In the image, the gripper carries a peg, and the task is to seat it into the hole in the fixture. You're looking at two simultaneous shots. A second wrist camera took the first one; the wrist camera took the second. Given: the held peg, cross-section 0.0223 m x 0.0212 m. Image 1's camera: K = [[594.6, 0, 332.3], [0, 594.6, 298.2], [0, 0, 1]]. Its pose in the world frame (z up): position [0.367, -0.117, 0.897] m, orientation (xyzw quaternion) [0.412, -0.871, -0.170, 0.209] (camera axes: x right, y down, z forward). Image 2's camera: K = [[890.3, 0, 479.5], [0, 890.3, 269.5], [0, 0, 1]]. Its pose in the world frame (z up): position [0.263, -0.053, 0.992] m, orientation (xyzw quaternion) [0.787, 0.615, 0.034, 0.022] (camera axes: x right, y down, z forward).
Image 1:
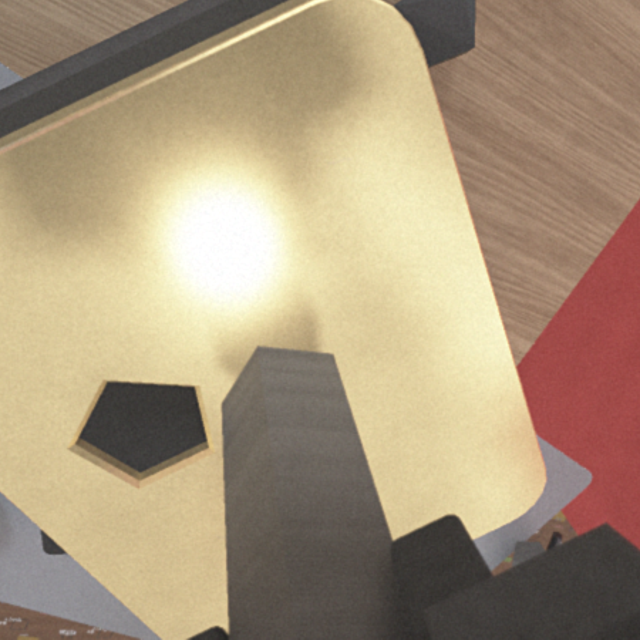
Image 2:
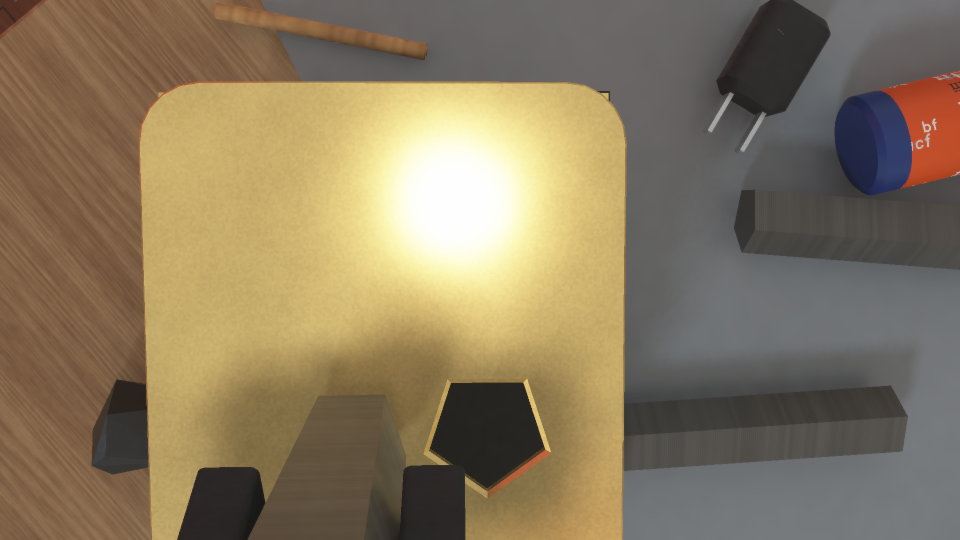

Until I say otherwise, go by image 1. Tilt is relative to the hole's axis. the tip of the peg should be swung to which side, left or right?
left
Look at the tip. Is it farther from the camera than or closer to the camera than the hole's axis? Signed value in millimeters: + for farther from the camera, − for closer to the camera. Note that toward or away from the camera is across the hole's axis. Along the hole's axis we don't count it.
-11.0
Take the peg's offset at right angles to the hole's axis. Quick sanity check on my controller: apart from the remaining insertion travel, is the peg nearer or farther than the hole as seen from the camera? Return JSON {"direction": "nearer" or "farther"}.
{"direction": "nearer"}
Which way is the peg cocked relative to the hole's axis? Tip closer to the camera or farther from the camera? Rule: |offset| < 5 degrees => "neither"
neither
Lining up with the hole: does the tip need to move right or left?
left
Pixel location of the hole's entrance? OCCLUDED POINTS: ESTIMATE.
[146, 432]
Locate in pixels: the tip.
[285, 392]
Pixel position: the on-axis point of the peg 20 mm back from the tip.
[299, 472]
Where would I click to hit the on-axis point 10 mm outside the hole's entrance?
[143, 470]
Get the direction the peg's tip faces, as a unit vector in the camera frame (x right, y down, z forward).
[-0.18, -0.49, 0.85]
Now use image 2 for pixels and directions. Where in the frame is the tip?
[352, 439]
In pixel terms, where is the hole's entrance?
[487, 432]
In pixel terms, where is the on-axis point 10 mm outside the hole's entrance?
[489, 445]
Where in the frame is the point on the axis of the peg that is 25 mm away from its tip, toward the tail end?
[343, 476]
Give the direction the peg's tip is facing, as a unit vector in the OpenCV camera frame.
[-0.07, -0.08, 0.99]
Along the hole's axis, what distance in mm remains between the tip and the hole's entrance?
6.7 mm
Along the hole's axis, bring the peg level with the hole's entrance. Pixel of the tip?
[356, 431]
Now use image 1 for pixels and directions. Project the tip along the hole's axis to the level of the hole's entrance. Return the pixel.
[279, 371]
